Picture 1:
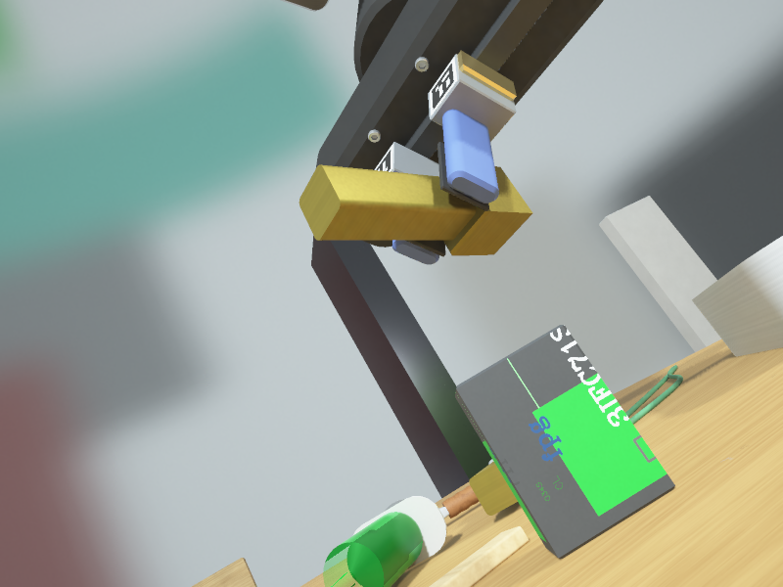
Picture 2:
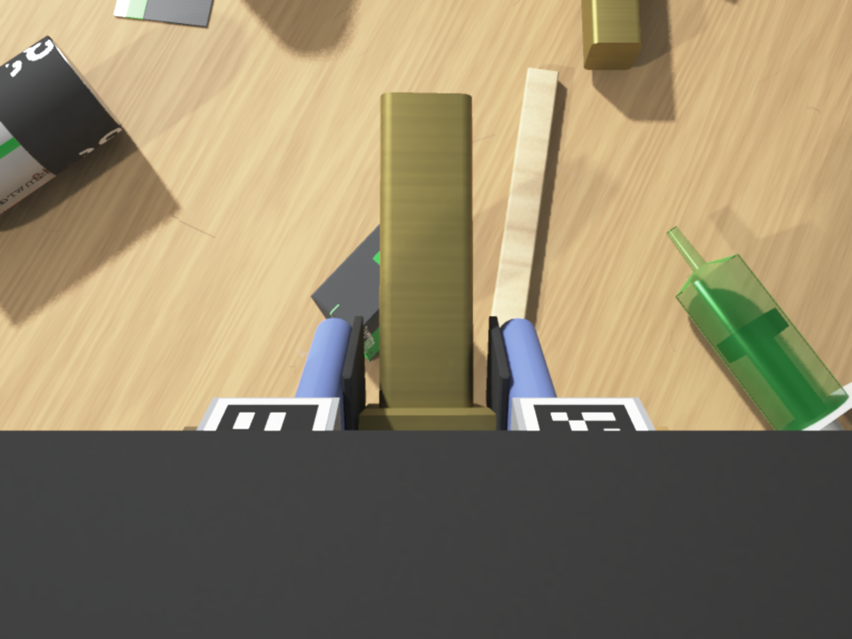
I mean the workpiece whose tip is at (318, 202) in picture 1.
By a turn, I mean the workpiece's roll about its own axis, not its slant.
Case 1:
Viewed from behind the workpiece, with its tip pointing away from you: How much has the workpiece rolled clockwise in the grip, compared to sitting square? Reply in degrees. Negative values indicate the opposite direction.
3
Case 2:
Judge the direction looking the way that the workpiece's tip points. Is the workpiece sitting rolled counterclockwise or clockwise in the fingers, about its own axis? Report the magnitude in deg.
3° clockwise
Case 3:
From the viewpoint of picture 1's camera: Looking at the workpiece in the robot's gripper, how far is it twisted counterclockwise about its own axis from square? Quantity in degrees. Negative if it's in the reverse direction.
3
